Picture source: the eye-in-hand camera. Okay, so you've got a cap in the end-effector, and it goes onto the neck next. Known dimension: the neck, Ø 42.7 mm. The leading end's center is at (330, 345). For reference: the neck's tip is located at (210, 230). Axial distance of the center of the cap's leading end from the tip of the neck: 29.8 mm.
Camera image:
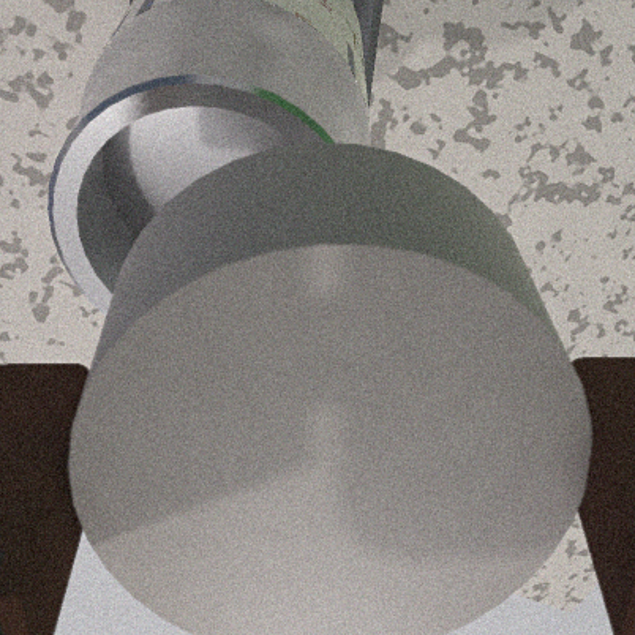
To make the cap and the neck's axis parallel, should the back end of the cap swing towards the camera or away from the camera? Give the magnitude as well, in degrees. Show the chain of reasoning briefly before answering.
If it were straight, the cap would be seen about 33° from end-on
It's seen about 30° from end-on
Its back end leans 33 - 30 = 3° towards the camera, so its leading end points away from the camera
So: 3° away

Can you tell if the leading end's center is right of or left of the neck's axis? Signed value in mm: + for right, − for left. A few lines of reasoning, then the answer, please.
Leading end at (330, 345), neck at (210, 230)
Gap along the axis ≈ 29.8 mm
Pushed straight on, it lands at (329, 228)
Its miss has a component of 118.8 px right
Scale that way ≈ 7.37 px/mm
Offset = 118.8 / 7.37 = 16.1 mm
So: +16.1

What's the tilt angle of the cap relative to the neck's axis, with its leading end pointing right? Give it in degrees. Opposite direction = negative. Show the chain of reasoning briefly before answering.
Leading end at (330, 345)
20 mm back along its center line: (338, 448)
If it were straight, that would be at (330, 455)
The difference has a component of 6.8 px right
At about 10.21 px/mm, that's 6.8 / 10.21 = 0.7 mm
Its back end leans asin(0.7 / 20) = 2° that way, so its leading end points left
So: -2

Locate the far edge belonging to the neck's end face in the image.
(201, 353)

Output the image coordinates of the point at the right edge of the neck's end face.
(358, 248)

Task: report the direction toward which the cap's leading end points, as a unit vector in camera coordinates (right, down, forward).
[-0.15, -0.52, 0.84]

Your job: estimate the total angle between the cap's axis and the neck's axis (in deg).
3
